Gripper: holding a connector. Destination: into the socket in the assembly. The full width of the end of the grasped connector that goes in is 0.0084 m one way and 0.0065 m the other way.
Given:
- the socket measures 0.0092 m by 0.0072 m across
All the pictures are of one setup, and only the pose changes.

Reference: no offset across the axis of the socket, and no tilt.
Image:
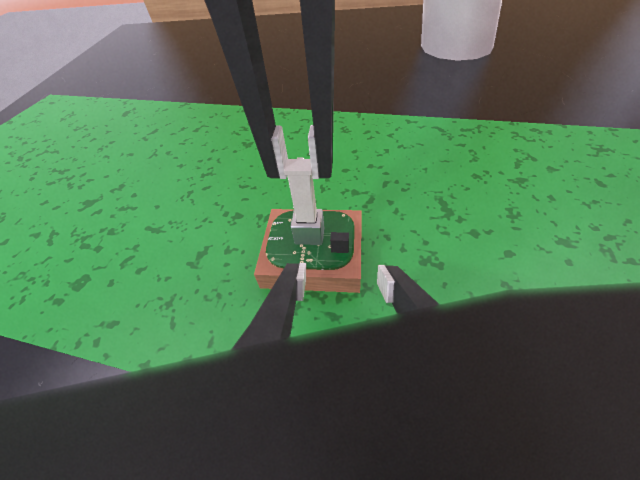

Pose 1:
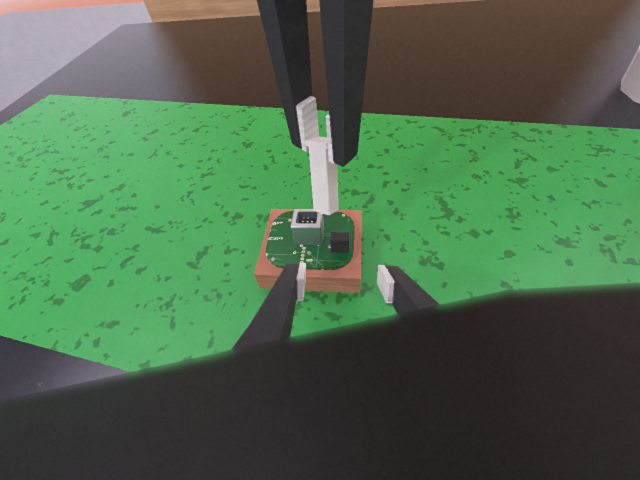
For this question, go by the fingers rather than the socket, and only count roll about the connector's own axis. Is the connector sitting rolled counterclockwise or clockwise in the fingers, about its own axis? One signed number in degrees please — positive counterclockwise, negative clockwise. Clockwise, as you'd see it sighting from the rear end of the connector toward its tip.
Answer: -2
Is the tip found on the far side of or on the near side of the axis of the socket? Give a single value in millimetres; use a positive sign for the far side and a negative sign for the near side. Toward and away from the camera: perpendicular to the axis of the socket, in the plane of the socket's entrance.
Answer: -5.8
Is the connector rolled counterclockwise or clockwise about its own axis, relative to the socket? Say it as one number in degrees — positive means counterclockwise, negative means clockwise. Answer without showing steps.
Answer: -34
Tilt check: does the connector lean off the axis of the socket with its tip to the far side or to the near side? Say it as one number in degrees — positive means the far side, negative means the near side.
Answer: -20
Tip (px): (326, 210)
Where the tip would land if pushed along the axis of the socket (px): (327, 224)
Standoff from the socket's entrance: 8.6 mm

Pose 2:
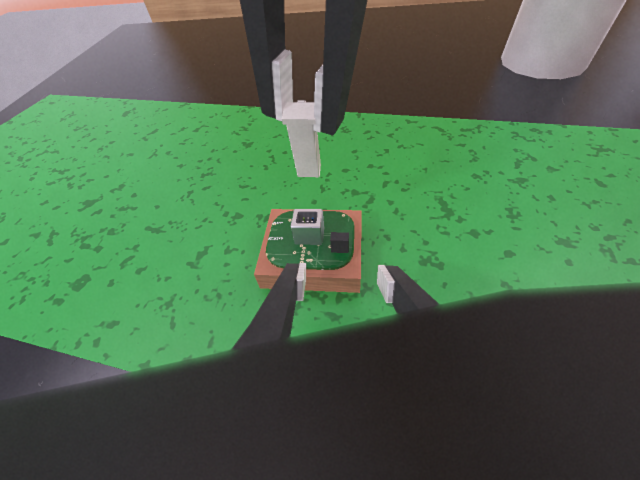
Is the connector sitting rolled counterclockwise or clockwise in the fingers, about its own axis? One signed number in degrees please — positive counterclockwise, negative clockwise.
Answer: 17
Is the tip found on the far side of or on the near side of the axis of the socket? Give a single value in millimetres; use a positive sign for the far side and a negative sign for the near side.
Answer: 0.9
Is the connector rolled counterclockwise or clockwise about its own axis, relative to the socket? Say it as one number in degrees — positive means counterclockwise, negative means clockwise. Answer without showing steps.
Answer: -1
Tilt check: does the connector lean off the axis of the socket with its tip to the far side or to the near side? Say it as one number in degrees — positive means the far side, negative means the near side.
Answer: 13
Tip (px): (309, 170)
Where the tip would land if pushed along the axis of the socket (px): (314, 214)
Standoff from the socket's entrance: 24.3 mm

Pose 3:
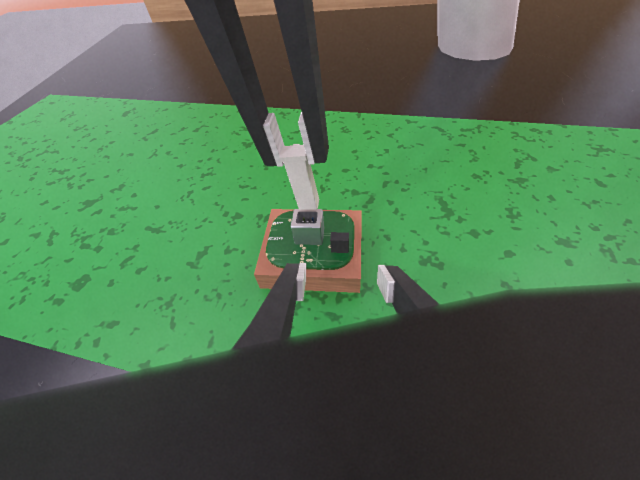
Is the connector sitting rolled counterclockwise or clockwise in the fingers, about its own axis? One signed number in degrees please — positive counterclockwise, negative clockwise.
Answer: 0
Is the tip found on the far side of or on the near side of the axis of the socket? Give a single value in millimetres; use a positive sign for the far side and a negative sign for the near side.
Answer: 4.3
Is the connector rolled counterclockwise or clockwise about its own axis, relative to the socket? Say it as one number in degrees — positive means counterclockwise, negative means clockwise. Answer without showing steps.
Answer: -2
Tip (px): (309, 204)
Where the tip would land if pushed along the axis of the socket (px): (310, 209)
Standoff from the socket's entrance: 3.3 mm

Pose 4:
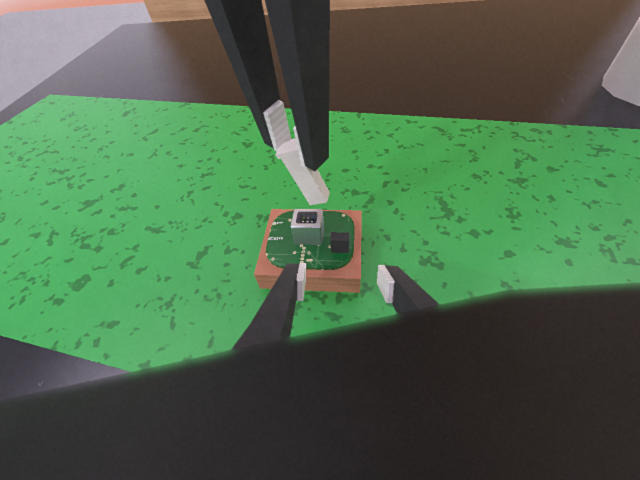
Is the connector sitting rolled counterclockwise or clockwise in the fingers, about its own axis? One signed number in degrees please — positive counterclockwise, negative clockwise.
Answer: 29
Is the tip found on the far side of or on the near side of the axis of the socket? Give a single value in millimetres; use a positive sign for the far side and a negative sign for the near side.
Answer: 3.8
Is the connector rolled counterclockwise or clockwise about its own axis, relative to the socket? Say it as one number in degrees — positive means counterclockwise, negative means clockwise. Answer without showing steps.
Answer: -8
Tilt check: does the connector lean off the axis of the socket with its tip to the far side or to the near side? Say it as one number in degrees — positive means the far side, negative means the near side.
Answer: -4
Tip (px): (319, 198)
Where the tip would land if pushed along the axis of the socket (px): (320, 209)
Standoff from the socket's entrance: 6.4 mm

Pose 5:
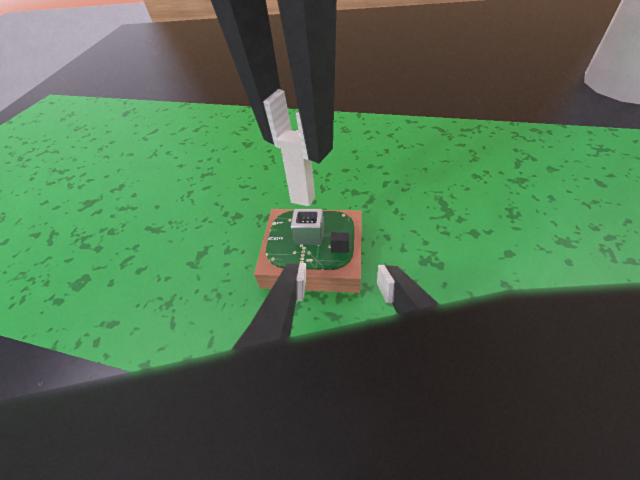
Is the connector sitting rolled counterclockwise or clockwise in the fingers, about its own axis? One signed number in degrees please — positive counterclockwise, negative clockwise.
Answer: 14
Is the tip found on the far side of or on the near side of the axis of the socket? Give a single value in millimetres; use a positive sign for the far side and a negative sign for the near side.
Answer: -1.5
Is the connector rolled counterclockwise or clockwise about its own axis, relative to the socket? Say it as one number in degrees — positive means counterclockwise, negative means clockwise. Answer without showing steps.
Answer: -15
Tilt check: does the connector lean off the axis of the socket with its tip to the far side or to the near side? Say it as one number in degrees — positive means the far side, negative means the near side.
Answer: -3
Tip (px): (303, 199)
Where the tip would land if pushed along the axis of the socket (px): (306, 220)
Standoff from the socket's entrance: 12.0 mm

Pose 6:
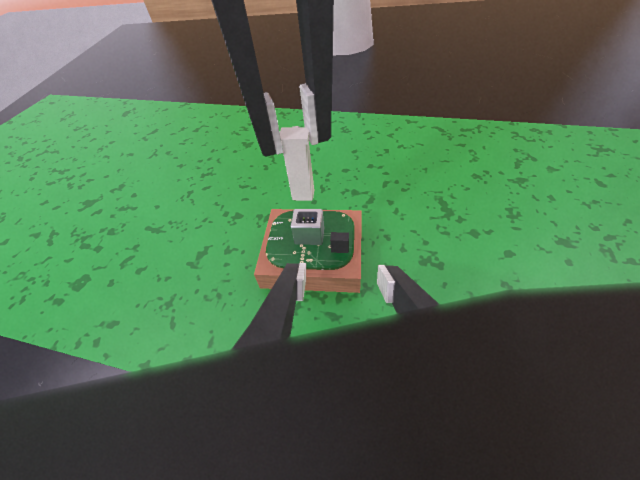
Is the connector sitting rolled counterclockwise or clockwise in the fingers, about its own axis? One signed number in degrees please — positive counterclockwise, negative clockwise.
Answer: -24
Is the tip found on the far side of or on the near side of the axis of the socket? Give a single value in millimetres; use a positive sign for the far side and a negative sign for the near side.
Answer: 0.0
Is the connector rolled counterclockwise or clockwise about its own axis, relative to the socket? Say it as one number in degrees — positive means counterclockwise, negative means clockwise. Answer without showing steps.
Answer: 0
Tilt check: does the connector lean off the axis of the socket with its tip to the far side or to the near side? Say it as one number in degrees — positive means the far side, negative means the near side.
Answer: 0
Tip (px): (303, 195)
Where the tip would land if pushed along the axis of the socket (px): (306, 217)
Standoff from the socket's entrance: 13.1 mm

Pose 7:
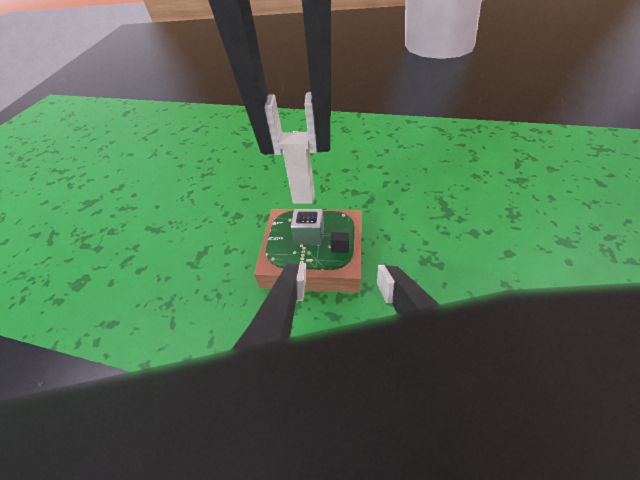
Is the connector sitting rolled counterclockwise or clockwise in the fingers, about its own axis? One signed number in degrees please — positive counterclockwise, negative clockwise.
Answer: -4
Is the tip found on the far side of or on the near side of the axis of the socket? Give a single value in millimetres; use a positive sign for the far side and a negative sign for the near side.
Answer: 0.1
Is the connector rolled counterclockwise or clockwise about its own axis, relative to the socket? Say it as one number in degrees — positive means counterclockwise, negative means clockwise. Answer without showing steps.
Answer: 0
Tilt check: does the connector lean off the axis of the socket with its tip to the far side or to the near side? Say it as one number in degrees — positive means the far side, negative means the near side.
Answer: 0
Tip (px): (303, 198)
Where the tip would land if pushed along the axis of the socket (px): (306, 217)
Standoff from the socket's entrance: 11.2 mm
